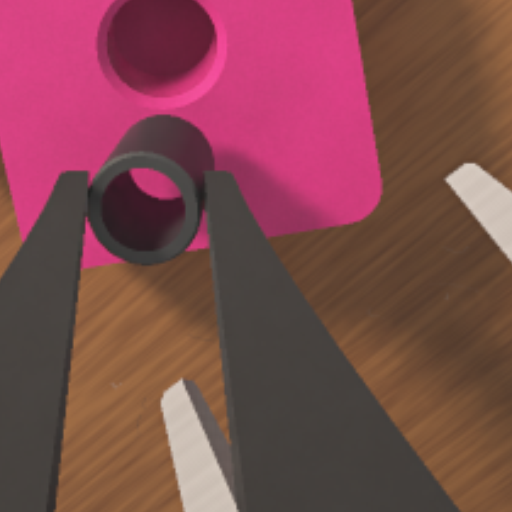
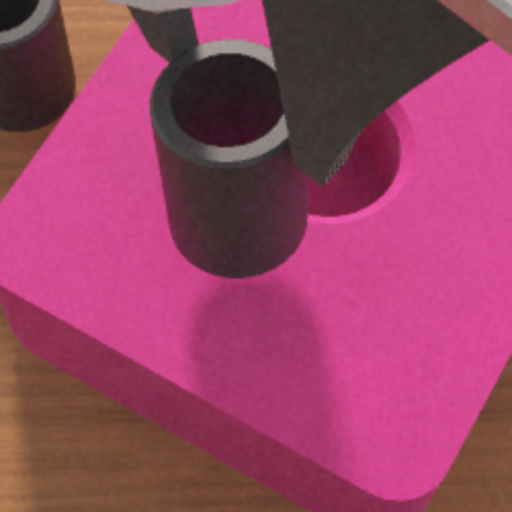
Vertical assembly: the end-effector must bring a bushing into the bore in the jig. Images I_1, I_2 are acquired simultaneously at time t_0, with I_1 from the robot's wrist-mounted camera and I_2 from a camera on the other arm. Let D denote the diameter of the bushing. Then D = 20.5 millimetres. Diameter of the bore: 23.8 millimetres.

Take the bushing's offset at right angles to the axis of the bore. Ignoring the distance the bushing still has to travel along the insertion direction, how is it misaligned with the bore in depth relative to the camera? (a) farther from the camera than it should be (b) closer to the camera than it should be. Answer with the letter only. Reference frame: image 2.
b
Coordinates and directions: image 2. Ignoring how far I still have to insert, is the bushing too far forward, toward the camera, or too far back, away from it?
It's too far forward.
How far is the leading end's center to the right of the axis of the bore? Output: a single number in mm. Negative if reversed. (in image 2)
-12.8
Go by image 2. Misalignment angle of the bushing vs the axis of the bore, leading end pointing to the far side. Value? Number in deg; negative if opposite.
-7
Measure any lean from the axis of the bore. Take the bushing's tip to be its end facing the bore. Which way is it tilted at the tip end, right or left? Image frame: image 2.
right
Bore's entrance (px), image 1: (161,45)
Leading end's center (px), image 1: (164,163)
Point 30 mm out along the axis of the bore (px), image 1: (157,81)
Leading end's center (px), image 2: (238,217)
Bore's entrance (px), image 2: (327,143)
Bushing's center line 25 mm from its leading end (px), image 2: (229,117)
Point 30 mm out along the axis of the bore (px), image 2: (341,41)
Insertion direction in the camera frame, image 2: [-0.02, 0.37, 0.93]
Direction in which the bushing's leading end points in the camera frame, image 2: [0.03, 0.47, 0.88]
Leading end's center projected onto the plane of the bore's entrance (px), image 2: (238,244)
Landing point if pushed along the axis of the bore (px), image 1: (165,148)
